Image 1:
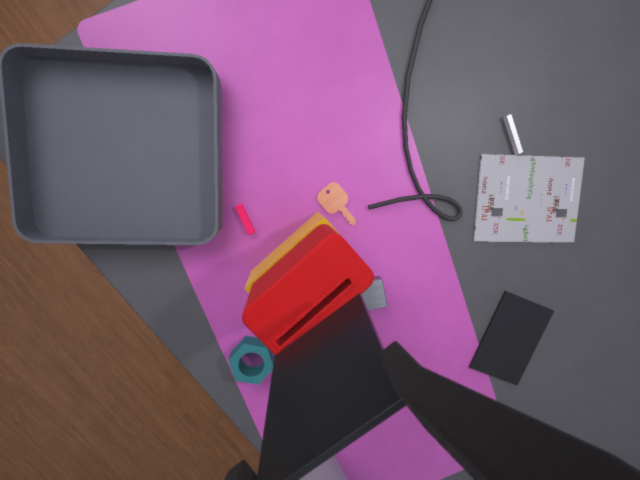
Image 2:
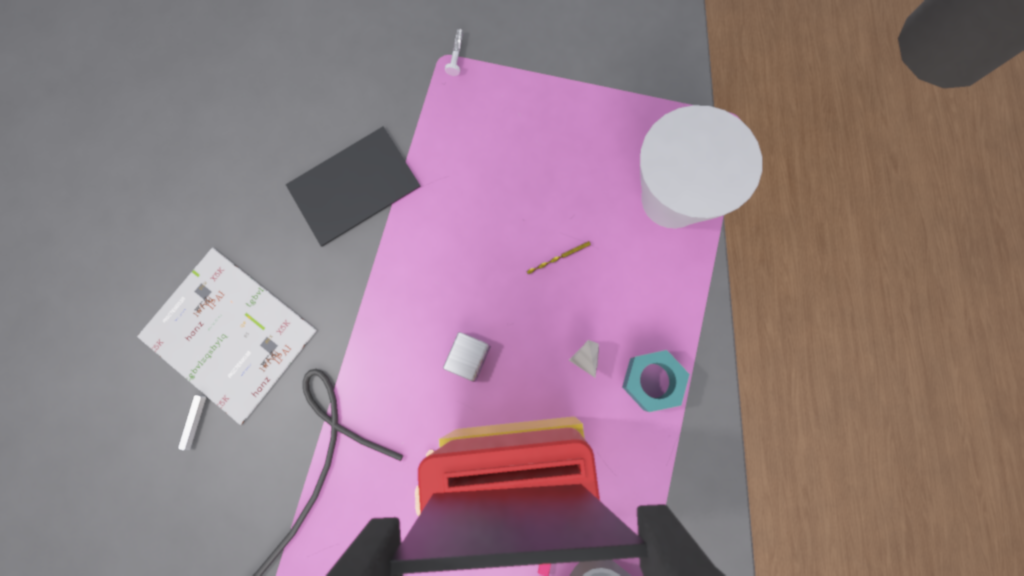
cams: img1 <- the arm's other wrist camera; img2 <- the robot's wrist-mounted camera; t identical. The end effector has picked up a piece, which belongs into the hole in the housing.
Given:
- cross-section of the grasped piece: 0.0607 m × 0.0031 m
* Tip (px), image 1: [317, 326]
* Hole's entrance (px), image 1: [313, 312]
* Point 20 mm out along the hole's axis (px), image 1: [316, 324]
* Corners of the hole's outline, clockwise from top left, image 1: [275, 342], [347, 278], [352, 283], [280, 346]
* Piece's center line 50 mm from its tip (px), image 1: [322, 379]
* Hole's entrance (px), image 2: [514, 475]
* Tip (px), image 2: [507, 492]
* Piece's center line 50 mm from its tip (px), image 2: [513, 519]
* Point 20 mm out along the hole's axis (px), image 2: [511, 484]
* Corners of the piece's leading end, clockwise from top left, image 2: [433, 492], [581, 483], [581, 491], [433, 500]
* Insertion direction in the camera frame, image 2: [0.05, 0.18, 0.98]
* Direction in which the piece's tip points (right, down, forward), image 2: [-0.04, 0.22, 0.98]
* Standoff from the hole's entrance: 28.4 mm
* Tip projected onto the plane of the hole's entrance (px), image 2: [511, 479]
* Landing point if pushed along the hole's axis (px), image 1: [313, 309]
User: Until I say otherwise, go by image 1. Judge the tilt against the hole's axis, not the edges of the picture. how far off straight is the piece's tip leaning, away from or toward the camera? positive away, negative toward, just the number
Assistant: -4°
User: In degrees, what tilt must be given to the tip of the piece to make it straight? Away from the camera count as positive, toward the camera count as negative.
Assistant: +4°
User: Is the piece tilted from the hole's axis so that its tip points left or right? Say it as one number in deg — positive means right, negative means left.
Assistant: 4
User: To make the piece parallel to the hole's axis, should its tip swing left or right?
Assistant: Left
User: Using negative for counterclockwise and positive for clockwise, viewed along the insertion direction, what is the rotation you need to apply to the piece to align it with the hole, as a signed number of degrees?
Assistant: -3°
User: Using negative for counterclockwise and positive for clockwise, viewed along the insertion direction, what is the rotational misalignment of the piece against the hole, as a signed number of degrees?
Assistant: +3°
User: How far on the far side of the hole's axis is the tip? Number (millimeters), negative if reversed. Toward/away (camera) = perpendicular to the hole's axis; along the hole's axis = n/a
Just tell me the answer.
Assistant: -1.8
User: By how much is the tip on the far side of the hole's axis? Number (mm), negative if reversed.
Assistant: -1.8
